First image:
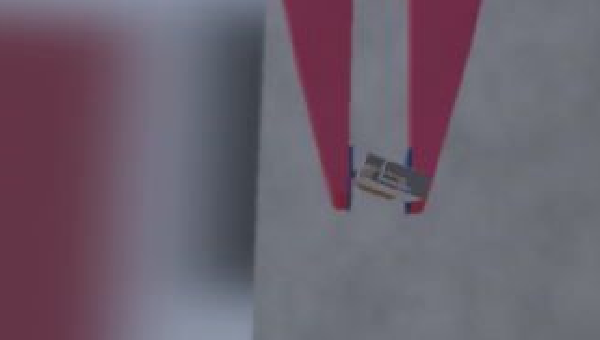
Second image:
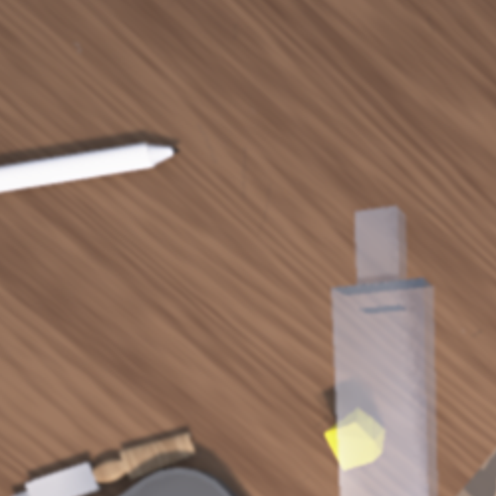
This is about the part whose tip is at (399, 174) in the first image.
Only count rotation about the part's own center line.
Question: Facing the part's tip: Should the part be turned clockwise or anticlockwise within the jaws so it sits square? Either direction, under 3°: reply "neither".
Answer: Anticlockwise
